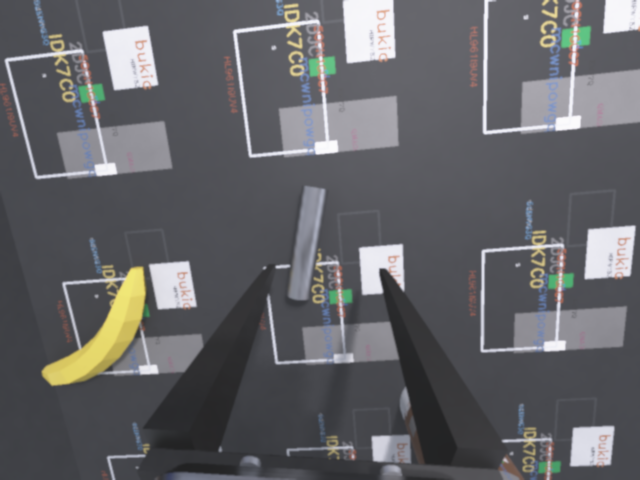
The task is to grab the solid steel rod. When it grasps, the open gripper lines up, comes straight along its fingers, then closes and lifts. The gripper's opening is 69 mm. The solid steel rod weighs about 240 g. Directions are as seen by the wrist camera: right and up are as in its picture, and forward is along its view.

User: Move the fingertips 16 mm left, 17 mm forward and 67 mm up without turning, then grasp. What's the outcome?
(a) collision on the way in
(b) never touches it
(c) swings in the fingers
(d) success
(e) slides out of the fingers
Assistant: b

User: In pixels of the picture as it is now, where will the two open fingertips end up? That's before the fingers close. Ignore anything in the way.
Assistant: (257, 173) and (351, 175)

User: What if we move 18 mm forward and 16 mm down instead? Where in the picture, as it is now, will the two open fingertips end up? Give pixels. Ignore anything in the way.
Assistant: (280, 285) and (373, 289)

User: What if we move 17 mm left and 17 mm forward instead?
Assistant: (257, 263) and (350, 267)

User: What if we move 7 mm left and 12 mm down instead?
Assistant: (266, 284) and (368, 288)

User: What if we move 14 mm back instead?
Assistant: (272, 268) and (384, 272)

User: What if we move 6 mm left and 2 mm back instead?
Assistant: (267, 266) and (371, 270)

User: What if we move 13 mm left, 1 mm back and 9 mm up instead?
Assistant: (256, 253) and (359, 257)

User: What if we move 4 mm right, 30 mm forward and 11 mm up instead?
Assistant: (287, 248) and (375, 251)
